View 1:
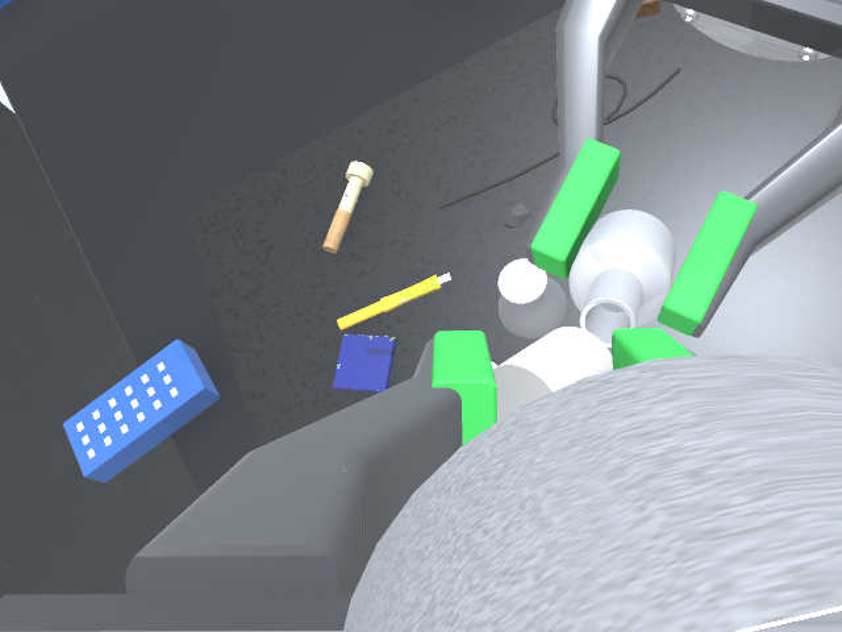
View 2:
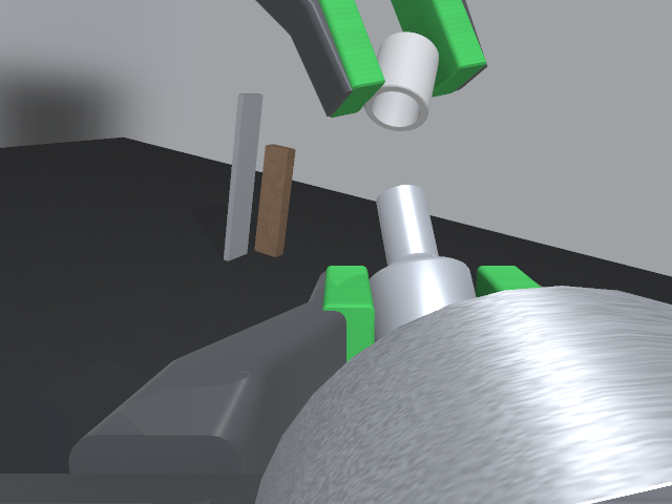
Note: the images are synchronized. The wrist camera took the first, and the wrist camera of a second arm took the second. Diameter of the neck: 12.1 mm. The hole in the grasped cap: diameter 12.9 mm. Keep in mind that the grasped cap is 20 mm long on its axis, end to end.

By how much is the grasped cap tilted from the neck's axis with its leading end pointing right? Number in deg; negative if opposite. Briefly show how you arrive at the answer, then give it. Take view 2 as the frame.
Leading end at (395, 109)
10 mm back along its center line: (402, 82)
If it were straight, that would be at (389, 79)
The difference has a component of 12.2 px right
At about 3.77 px/mm, that's 12.2 / 3.77 = 3.2 mm
Its tail end leans asin(3.2 / 10) = 19° that way, so its leading end points left
Final answer: -19
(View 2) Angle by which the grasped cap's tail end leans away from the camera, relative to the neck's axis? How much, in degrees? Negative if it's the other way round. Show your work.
Leading end at (395, 109)
10 mm back along its center line: (402, 82)
If it were straight, that would be at (389, 79)
The difference has a component of 3.7 px farther from the camera
At about 2.41 px/mm, that's 3.7 / 2.41 = 1.5 mm
Its tail end leans asin(1.5 / 10) = 9° that way, so its leading end points closer to the camera
Final answer: 9
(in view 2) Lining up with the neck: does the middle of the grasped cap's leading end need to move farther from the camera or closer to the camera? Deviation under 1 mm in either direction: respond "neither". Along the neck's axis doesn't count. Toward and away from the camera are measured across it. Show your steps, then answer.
View 2: leading end at (395, 109), neck at (400, 197)
View 1: leading end at (577, 367), neck at (607, 323)
Let g be the gap along the axis, d the offset away from view 2's camera, and s the offset to the right in view 2
s ≈ 3.2 mm
In view 2 it looks 22.5 mm out along the axis: 0.88 g - 0.48 d + 0.01 s = 22.5
In view 1 it looks 9.7 mm out along the axis: 0.43 g + 0.86 d - 0.27 s = 9.7
Solving: g = 25.3 mm, d = -0.4 mm
Final answer: neither
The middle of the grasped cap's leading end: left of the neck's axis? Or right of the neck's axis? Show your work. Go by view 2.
Leading end at (395, 109), neck at (400, 197)
Gap along the axis ≈ 25.3 mm
Pushed straight on, it lands at (413, 193)
Its miss has a component of 13.3 px right
Scale that way ≈ 4.13 px/mm
Offset = 13.3 / 4.13 = 3.2 mm
Final answer: right
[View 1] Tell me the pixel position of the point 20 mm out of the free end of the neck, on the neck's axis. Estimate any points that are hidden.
(594, 365)
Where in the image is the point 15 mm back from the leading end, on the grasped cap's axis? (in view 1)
(535, 398)
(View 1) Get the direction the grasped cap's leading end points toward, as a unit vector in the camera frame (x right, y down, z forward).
[0.65, -0.32, 0.69]
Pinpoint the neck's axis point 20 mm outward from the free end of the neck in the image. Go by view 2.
(387, 130)
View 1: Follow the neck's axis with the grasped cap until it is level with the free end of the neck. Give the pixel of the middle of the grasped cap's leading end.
(595, 313)
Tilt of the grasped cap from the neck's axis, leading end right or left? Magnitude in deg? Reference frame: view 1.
right, 21°
